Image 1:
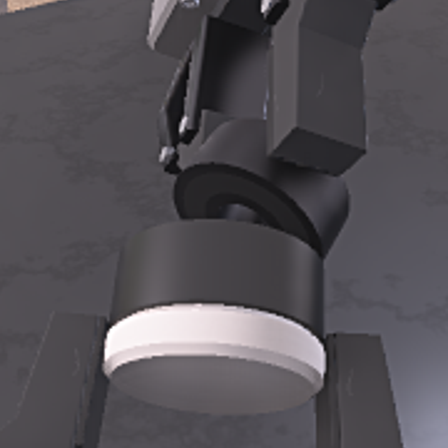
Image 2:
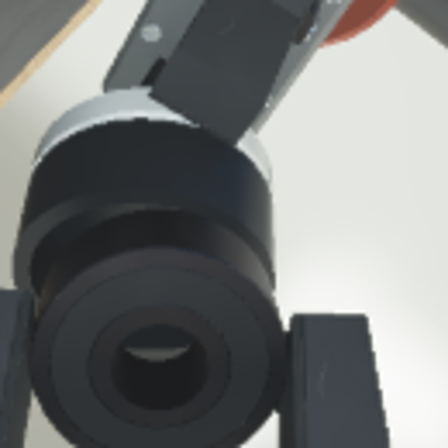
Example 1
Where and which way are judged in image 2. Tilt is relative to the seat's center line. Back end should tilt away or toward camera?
away

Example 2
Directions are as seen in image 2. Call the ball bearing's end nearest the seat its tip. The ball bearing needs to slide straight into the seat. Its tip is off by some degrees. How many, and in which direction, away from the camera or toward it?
26 degrees, away from the camera.

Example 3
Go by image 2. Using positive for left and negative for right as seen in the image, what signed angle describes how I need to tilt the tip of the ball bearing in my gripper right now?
-3°

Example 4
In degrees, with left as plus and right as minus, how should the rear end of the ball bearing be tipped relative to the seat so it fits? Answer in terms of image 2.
+3°

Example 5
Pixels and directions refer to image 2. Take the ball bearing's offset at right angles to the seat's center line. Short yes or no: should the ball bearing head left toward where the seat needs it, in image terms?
Yes

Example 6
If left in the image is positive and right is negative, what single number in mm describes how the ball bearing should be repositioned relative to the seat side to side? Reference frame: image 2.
+2.7 mm

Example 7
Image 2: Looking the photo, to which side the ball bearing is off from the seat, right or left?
Right

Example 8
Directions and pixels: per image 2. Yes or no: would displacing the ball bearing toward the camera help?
No
